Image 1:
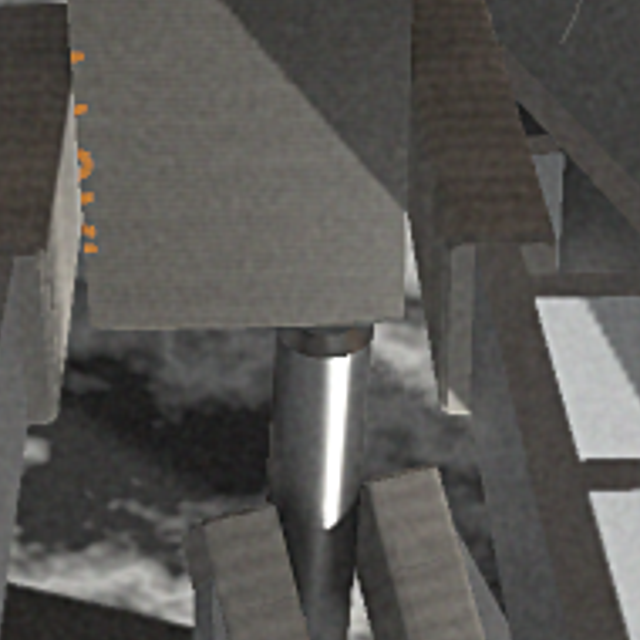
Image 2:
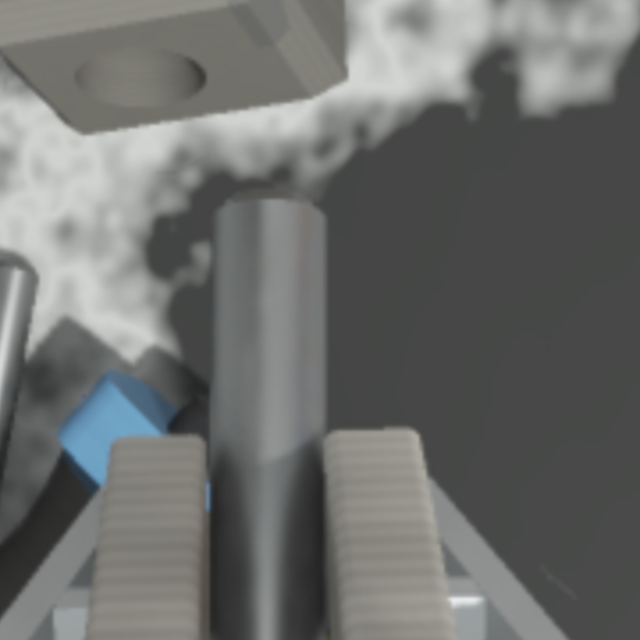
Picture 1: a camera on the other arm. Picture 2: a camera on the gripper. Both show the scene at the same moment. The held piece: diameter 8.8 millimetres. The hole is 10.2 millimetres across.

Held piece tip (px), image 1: (325, 313)
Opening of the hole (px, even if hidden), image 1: (226, 263)
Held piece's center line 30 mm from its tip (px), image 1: (309, 553)
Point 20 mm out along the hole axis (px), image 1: (231, 445)
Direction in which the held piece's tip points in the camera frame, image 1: [0.03, -0.84, -0.54]
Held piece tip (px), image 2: (268, 201)
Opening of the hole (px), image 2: (140, 78)
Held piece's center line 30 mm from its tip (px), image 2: (267, 581)
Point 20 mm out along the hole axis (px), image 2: (144, 321)
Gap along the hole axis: 10 mm
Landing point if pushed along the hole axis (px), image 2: (265, 89)
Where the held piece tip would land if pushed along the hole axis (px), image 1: (325, 225)
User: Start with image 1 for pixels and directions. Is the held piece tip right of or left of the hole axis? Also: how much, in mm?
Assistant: Right, 8 mm
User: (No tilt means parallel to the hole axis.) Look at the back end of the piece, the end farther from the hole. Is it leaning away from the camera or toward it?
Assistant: Away
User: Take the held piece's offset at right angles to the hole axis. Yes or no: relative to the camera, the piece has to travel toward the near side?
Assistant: Yes
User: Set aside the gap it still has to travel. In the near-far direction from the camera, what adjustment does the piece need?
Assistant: Move it nearer the camera.
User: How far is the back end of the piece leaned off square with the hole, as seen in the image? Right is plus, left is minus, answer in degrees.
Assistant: -3°
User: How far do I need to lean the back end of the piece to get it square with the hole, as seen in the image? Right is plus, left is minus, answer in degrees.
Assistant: 3°
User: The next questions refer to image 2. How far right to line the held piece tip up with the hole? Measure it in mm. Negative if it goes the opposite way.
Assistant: -10
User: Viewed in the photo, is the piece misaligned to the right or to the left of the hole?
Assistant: Right
